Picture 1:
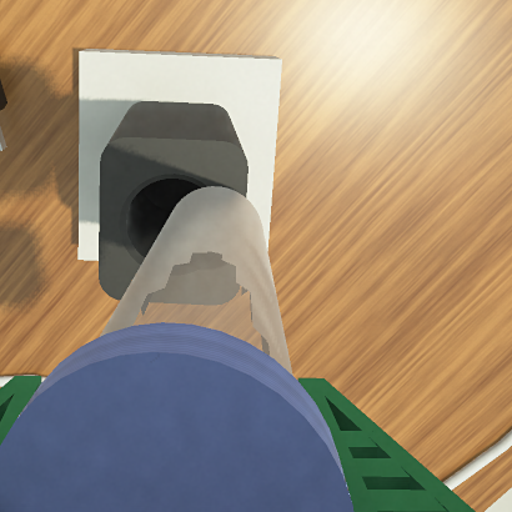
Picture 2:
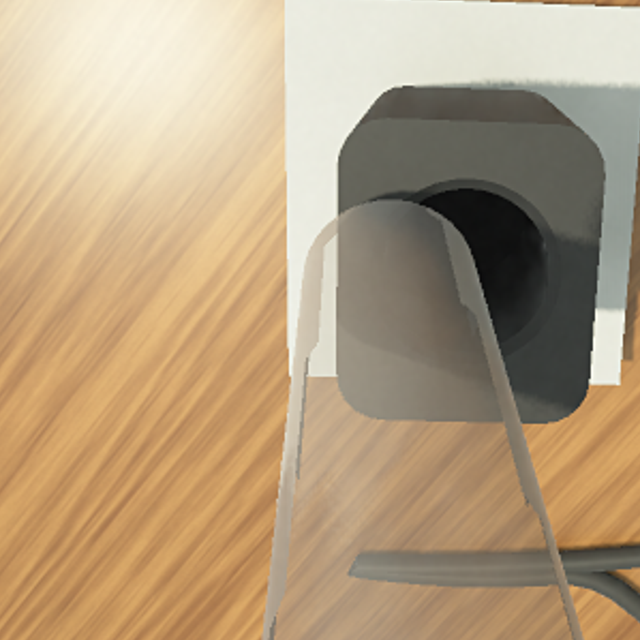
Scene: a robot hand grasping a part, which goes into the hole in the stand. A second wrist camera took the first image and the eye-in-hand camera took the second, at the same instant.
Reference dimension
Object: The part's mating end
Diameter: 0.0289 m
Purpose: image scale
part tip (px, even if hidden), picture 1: (214, 233)
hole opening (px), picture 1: (172, 225)
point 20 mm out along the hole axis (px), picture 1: (170, 250)
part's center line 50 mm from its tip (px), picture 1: (206, 283)
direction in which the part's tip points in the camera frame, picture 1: [0.10, -0.06, 0.99]
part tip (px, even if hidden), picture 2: (389, 279)
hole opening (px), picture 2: (465, 274)
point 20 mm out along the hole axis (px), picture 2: (468, 306)
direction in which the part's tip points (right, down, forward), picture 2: [-0.11, -0.41, 0.90]
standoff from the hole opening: 5.0 mm
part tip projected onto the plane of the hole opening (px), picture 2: (391, 272)
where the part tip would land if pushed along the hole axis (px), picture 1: (214, 227)
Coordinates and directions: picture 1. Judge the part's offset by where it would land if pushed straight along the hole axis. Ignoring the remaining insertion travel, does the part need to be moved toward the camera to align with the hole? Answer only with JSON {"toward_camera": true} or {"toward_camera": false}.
{"toward_camera": true}
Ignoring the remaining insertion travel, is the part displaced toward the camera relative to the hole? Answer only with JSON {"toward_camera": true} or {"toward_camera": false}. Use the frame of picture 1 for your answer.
{"toward_camera": false}
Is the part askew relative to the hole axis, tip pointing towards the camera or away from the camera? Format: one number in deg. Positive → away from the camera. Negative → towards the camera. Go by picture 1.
8
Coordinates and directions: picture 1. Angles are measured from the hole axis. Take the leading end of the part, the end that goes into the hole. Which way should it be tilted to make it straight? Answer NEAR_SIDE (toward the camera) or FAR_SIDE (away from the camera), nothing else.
NEAR_SIDE
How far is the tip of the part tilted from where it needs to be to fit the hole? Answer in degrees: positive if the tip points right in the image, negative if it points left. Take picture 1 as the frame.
+4°
